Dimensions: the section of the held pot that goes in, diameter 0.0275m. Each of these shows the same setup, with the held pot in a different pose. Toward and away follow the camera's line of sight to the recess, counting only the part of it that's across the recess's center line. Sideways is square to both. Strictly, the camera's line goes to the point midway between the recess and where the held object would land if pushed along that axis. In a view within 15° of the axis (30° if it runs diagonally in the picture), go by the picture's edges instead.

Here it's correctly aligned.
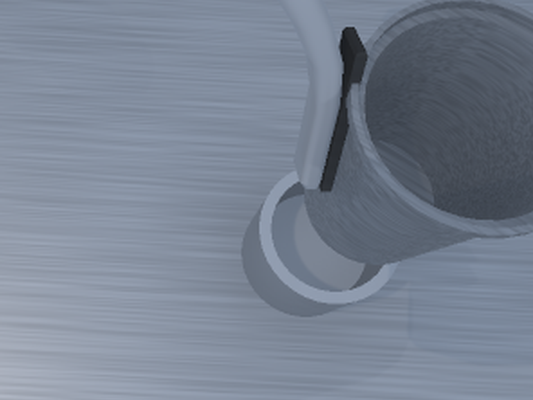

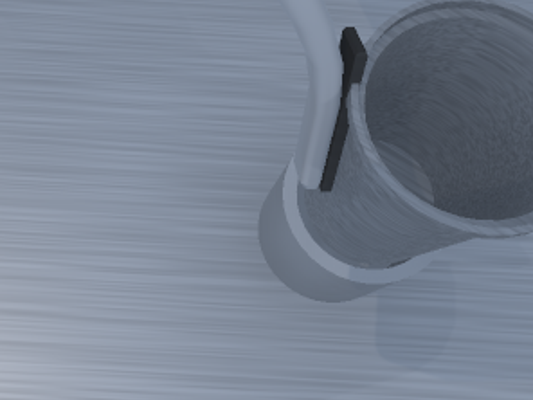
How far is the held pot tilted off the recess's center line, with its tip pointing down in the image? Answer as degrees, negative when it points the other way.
0.0
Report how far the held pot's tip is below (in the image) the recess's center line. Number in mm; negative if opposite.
0.9
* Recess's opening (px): [367, 199]
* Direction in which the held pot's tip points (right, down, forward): [-0.02, 0.29, 0.96]

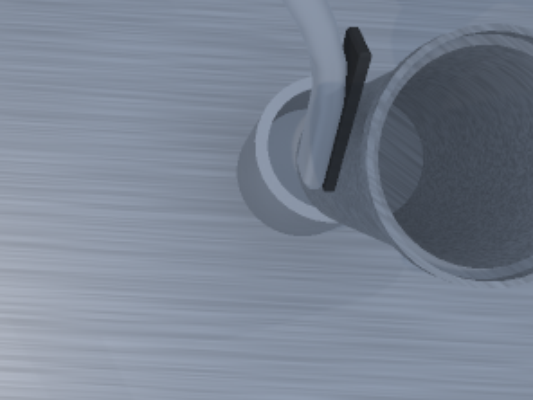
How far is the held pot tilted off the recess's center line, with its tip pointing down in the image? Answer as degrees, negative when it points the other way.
-12.2
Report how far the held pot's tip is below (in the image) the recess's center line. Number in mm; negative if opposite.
7.3
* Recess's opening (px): [330, 147]
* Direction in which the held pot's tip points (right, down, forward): [-0.09, -0.04, 1.00]

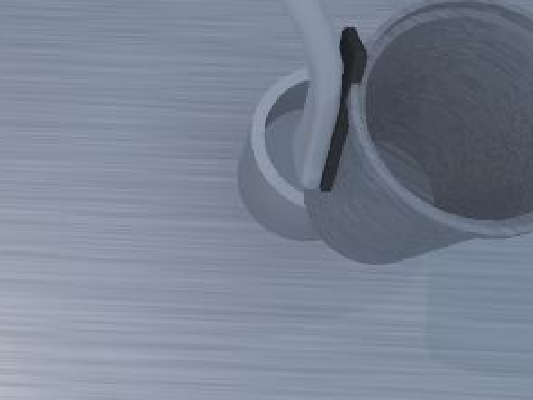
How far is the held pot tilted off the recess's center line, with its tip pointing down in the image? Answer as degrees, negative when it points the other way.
0.5
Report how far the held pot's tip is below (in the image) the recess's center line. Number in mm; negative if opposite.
17.7
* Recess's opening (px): [329, 137]
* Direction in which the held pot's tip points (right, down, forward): [-0.02, 0.29, 0.96]

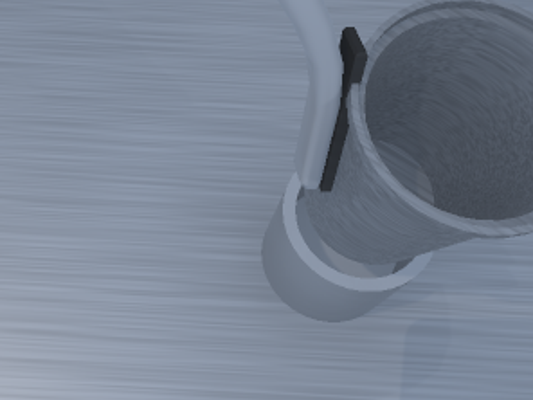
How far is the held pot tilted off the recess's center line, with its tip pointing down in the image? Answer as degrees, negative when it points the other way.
-7.1
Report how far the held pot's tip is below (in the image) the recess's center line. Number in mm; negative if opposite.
2.9
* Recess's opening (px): [360, 215]
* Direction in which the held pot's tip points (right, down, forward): [-0.02, 0.29, 0.96]

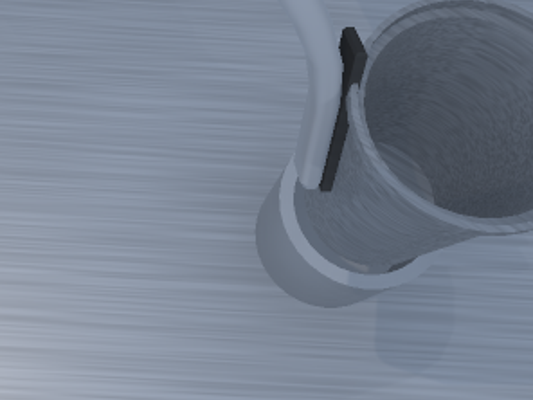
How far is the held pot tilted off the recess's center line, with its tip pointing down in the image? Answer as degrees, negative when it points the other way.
0.5
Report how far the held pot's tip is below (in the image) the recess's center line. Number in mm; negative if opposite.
0.0
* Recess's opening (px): [364, 203]
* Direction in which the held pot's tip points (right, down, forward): [-0.02, 0.30, 0.95]

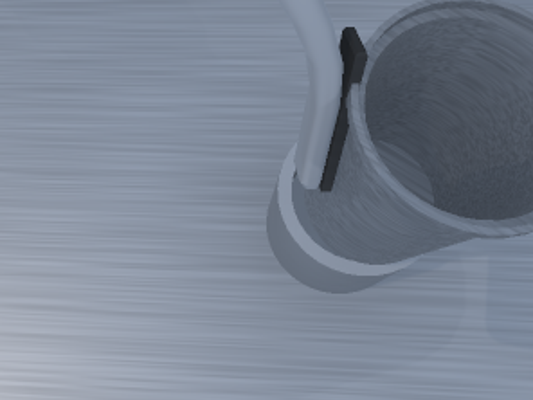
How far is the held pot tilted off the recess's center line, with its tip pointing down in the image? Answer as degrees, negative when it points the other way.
0.9
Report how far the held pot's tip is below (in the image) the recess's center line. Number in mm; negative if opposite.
3.0
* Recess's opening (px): [361, 193]
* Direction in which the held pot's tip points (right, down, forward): [-0.02, 0.29, 0.96]

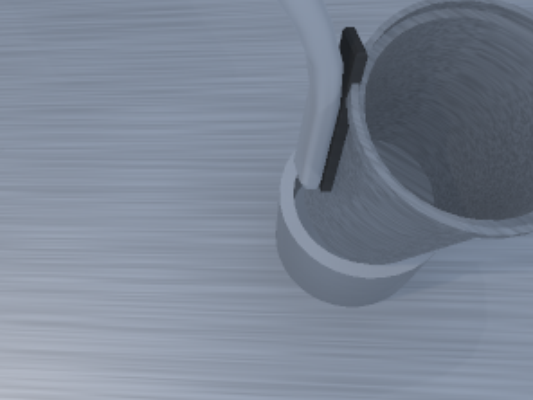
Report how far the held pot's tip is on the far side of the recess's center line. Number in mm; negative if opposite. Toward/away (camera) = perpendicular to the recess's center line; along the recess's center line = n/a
-1.8
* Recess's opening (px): [365, 195]
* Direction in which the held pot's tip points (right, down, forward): [-0.02, 0.29, 0.96]
